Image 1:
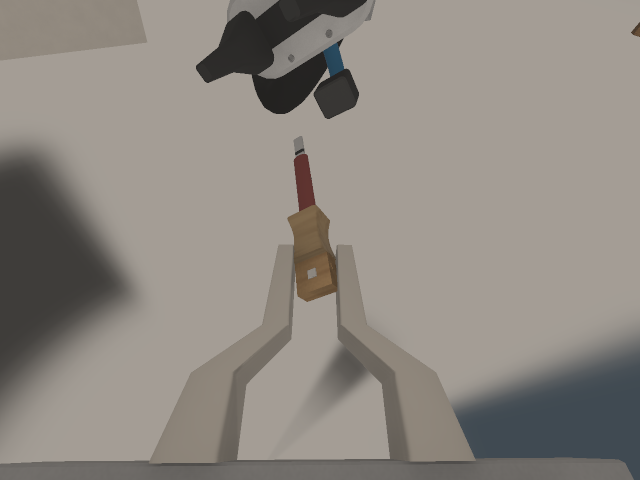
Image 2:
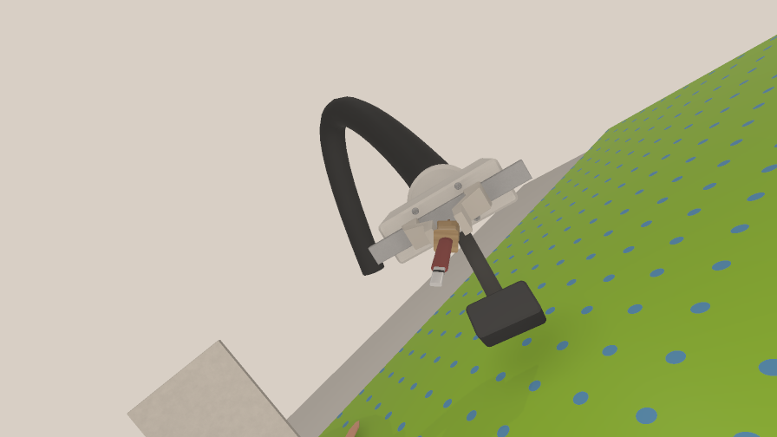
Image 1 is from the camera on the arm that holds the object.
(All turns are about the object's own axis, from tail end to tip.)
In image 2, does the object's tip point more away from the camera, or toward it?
Toward

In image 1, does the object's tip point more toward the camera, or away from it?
Away

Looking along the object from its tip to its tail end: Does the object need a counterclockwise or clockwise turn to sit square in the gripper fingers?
Counterclockwise

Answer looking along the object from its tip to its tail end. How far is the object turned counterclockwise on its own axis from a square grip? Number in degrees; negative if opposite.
-30

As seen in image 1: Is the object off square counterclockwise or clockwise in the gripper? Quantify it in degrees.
30° counterclockwise
